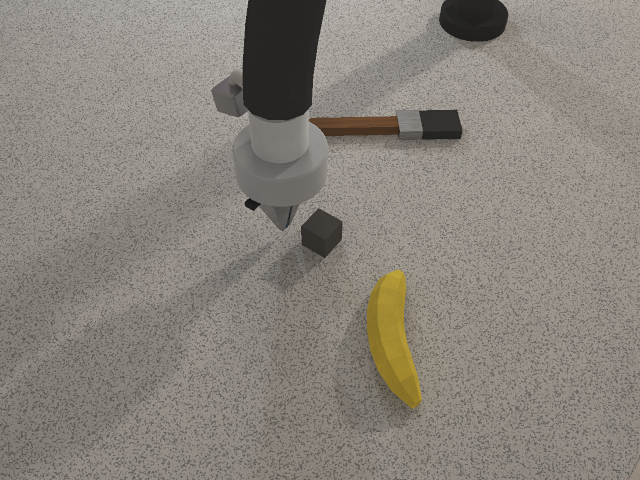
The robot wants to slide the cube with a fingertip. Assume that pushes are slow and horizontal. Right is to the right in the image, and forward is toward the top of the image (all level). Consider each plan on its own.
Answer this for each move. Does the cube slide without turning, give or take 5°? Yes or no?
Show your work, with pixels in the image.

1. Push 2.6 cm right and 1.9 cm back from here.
Center of mass: [321, 233]
Path: [284, 226] to [310, 241]
Looking along the push, its line passes 1.3 cm right of the center of mass.
Pushing on the right turns it counterclockwise.
Answer: No

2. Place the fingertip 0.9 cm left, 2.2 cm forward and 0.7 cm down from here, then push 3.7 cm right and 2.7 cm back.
Center of mass: [321, 233]
Path: [277, 214] to [313, 234]
Looking along the push, its line passes 0.1 cm right of the center of mass.
That leaves almost no lever to turn it.
Answer: Yes

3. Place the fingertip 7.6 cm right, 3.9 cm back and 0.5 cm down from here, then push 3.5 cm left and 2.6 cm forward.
Center of mass: [321, 233]
Path: [363, 262] to [326, 240]
The line of the push goes through the center of mass.
That leaves almost no lever to turn it.
Answer: Yes
